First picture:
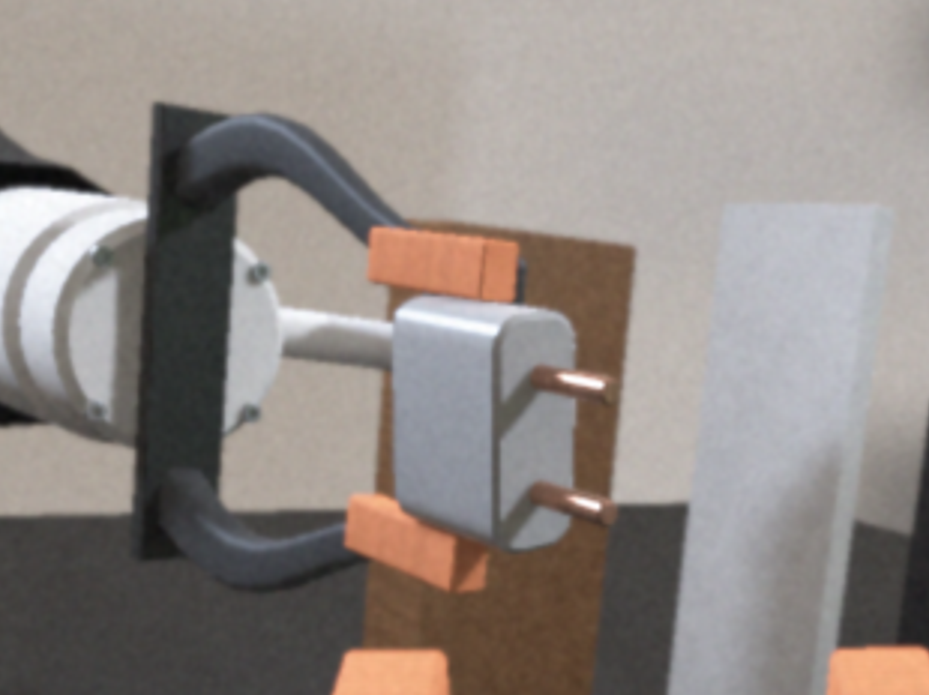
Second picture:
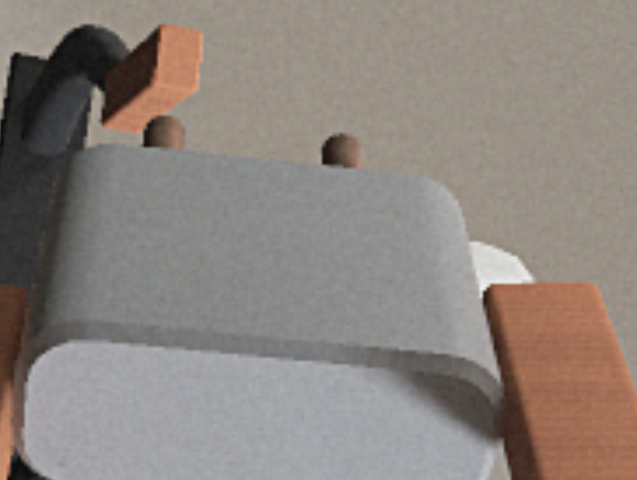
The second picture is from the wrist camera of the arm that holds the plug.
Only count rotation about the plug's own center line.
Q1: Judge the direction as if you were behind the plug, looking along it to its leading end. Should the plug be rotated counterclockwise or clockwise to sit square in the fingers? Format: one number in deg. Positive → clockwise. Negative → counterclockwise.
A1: -6.8
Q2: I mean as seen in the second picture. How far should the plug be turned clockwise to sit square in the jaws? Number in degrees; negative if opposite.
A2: -6.8
